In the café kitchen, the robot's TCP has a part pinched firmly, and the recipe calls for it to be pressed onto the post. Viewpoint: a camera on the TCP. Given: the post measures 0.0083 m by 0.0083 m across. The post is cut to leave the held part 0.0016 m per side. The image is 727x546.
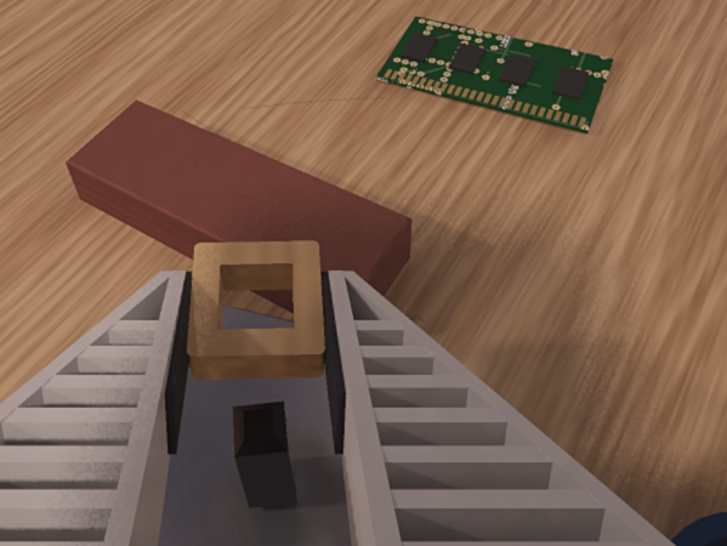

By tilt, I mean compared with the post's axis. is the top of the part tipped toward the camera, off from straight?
yes
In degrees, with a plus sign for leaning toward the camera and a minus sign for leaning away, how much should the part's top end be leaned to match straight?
-3°
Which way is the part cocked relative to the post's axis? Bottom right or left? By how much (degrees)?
Left, 3°
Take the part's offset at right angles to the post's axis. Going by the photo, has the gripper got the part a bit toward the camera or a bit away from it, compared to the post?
A bit away from the camera, 13.2 mm.
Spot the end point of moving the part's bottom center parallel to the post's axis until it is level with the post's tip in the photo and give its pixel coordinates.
(262, 345)
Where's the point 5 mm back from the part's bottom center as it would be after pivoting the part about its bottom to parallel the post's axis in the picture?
(254, 303)
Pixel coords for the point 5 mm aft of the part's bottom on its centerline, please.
(256, 304)
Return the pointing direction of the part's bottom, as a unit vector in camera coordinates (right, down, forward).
[0.03, 0.69, 0.72]
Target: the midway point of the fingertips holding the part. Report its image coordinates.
(257, 297)
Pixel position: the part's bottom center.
(257, 320)
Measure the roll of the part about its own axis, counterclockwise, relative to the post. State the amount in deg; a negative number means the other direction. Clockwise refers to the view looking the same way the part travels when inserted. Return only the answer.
-4
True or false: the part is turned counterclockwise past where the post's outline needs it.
False
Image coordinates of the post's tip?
(258, 423)
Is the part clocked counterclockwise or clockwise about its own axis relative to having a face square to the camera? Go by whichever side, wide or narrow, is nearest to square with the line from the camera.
Clockwise
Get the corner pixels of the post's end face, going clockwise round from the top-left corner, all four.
(242, 410), (272, 407), (274, 436), (244, 439)
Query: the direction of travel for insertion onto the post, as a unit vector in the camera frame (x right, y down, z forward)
[0.10, 0.72, 0.69]
